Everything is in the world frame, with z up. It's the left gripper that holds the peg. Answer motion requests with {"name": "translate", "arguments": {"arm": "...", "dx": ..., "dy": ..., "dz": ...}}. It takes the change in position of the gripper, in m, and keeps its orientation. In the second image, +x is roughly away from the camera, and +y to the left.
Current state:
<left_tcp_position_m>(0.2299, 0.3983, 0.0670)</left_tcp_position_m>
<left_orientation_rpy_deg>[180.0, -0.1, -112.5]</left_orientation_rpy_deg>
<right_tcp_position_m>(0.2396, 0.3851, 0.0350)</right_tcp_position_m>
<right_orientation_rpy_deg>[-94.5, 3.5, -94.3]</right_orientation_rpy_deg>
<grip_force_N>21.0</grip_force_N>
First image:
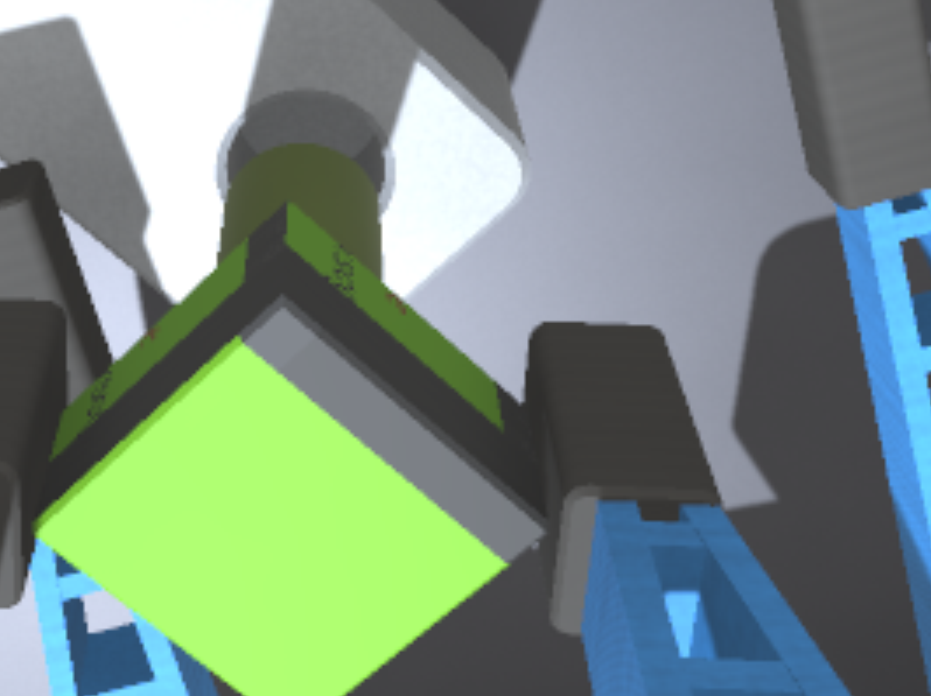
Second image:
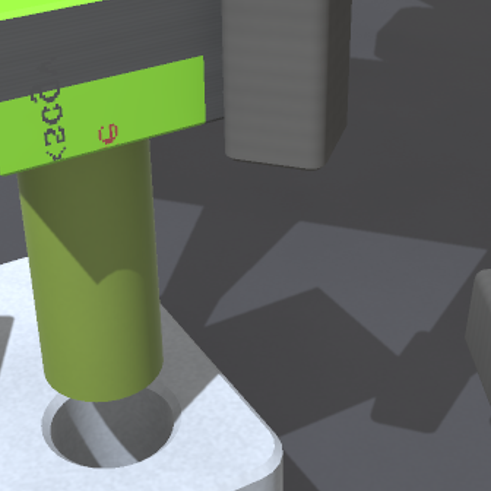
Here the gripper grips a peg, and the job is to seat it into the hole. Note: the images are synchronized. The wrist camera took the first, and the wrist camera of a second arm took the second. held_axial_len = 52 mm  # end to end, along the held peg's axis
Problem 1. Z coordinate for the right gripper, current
0.0350
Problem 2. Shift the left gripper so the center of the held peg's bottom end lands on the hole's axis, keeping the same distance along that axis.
{"name": "translate", "arguments": {"arm": "left", "dx": 0.0001, "dy": -0.0003, "dz": 0.0000}}
